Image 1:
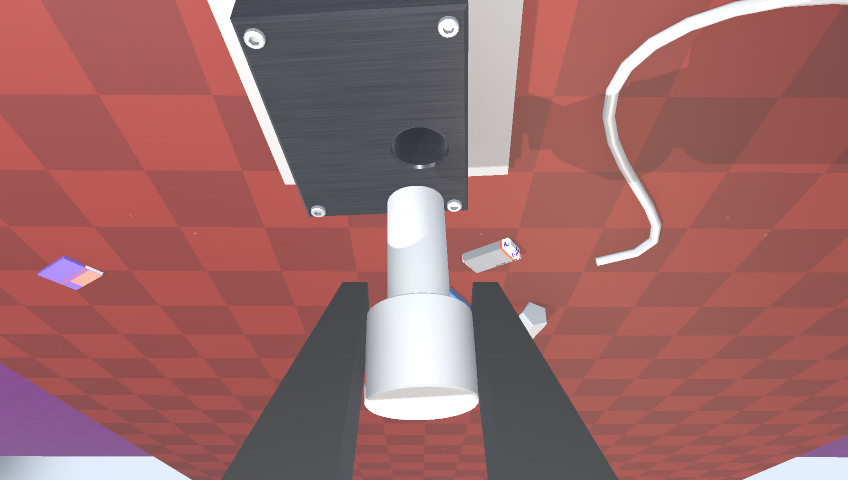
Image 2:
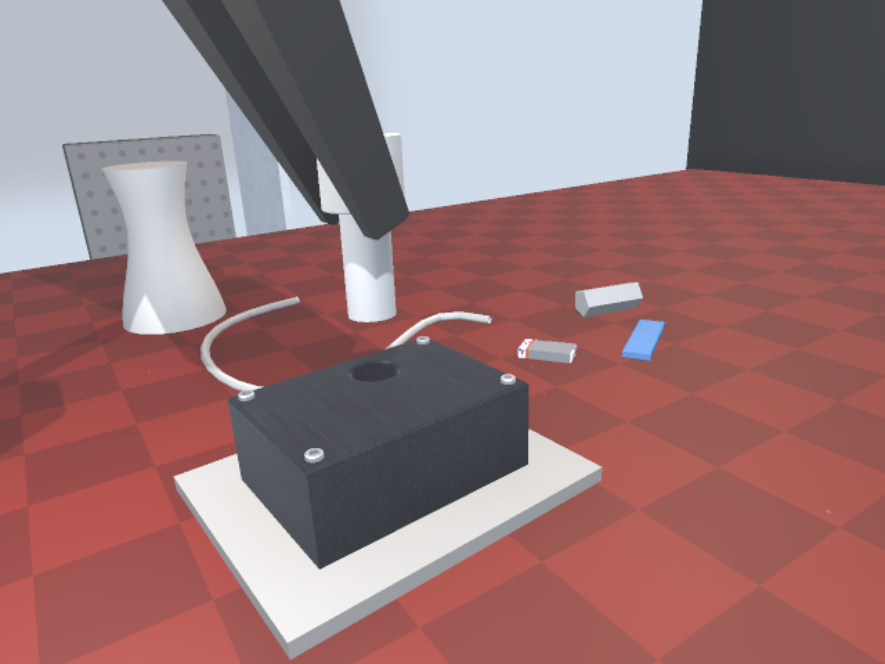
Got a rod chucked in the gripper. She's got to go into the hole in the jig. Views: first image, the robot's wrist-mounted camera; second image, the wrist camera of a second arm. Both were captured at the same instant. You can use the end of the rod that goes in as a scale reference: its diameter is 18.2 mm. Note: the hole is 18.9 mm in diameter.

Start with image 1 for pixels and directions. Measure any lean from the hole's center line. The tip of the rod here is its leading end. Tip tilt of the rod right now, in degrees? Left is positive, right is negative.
+2°

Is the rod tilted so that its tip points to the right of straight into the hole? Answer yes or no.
no

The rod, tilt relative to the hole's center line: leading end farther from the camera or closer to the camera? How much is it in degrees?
closer, 1 deg

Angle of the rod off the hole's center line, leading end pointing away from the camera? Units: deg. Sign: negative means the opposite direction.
-1
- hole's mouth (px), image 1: (419, 148)
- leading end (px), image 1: (415, 203)
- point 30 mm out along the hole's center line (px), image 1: (419, 218)
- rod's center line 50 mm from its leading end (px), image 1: (420, 349)
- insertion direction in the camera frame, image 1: [0.00, -0.83, 0.56]
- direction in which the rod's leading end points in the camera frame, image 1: [-0.03, -0.84, 0.55]
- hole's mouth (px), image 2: (374, 370)
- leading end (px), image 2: (372, 314)
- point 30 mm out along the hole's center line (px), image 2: (368, 297)
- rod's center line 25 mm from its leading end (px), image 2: (367, 249)
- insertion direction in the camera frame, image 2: [0.04, 0.93, 0.36]
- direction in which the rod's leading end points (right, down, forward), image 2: [0.04, 0.94, 0.33]
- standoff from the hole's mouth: 24 mm
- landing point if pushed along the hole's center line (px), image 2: (377, 371)
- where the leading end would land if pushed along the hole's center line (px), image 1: (416, 149)
